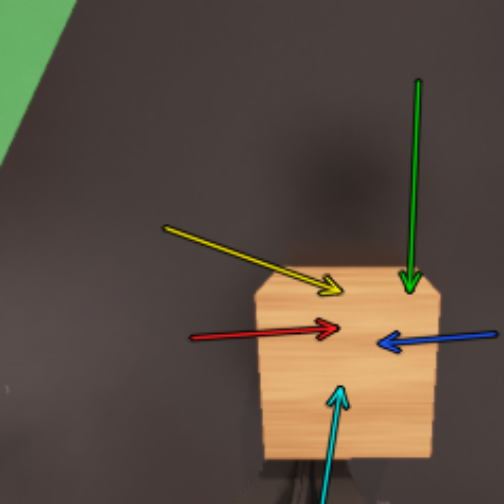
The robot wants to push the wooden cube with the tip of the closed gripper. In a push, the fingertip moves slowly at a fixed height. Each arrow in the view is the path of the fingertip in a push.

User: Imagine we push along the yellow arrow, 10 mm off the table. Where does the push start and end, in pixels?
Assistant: From (165, 228) to (339, 291)

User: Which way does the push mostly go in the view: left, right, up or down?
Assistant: right

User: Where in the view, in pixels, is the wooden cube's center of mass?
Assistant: (347, 353)

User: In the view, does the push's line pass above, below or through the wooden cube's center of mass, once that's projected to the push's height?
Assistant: Above it

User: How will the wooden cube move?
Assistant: It slides, and turns clockwise by about 50° (seen from above).
